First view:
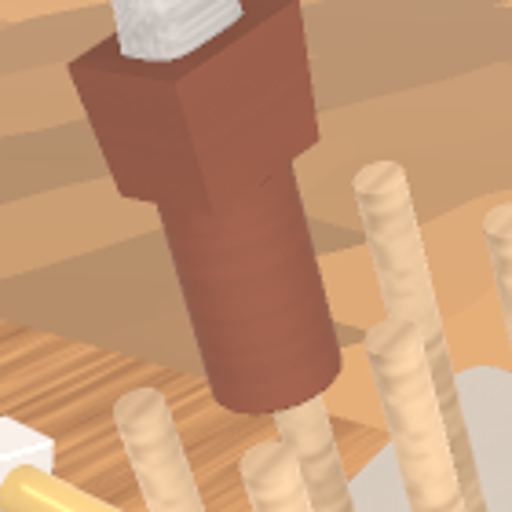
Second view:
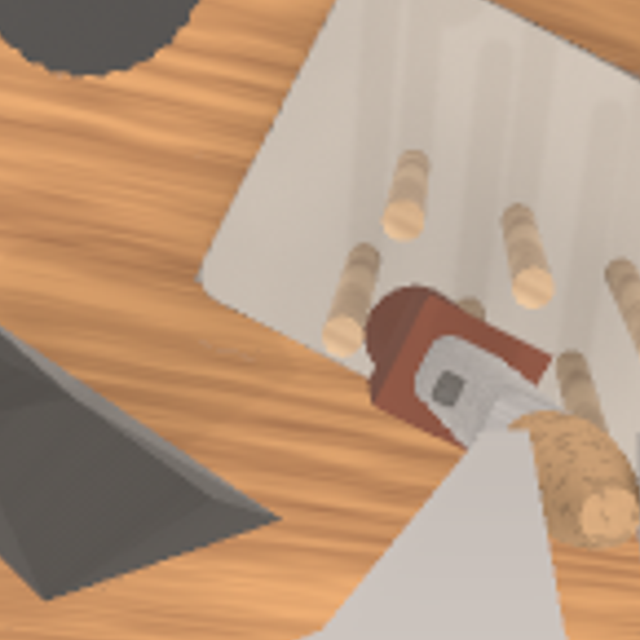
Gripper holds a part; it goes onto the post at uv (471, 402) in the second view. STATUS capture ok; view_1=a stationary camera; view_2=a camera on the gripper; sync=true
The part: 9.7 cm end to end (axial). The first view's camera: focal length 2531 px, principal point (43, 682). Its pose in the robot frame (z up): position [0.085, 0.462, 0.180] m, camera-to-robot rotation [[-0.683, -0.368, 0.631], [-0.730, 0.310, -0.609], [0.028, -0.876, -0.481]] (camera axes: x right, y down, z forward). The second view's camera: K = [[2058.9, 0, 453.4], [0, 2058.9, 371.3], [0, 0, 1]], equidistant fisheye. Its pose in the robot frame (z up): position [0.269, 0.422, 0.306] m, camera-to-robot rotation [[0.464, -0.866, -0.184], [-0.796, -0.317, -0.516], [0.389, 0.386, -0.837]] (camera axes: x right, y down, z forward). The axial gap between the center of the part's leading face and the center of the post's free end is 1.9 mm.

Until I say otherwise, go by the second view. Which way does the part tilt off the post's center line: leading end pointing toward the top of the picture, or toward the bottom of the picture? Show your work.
Leading end at (413, 334)
50 mm back along its center line: (492, 407)
If it were straight, that would be at (403, 432)
The difference has a component of 23.0 px toward the top of the picture
At about 10.03 px/mm, that's 23.0 / 10.03 = 2.3 mm
Its rear end leans asin(2.3 / 50) = 3° that way, so its leading end points toward the bottom of the picture
=> down

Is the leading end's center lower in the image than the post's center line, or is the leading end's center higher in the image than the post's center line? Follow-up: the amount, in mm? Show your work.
Leading end at (413, 334), post at (471, 402)
Gap along the axis ≈ 1.9 mm
Pushed straight on, it lands at (413, 331)
Its miss has a component of 70.6 px toward the top of the picture
Scale that way ≈ 8.02 px/mm
Offset = 70.6 / 8.02 = 8.8 mm
=> 8.8 mm higher

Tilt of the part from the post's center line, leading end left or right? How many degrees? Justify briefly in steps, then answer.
Leading end at (413, 334)
50 mm back along its center line: (492, 407)
If it were straight, that would be at (403, 432)
The difference has a component of 89.0 px right
At about 10.3 px/mm, that's 89.0 / 10.3 = 8.6 mm
Its rear end leans asin(8.6 / 50) = 10° that way, so its leading end points left
=> 10° left
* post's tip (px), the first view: (391, 337)
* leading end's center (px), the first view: (277, 378)
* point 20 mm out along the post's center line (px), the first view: (345, 161)
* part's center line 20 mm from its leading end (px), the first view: (223, 181)
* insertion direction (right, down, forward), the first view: [0.29, 0.65, 0.70]
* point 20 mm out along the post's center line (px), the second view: (473, 441)
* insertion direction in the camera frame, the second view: [0.00, -0.21, 0.98]
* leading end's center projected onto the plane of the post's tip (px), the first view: (282, 393)
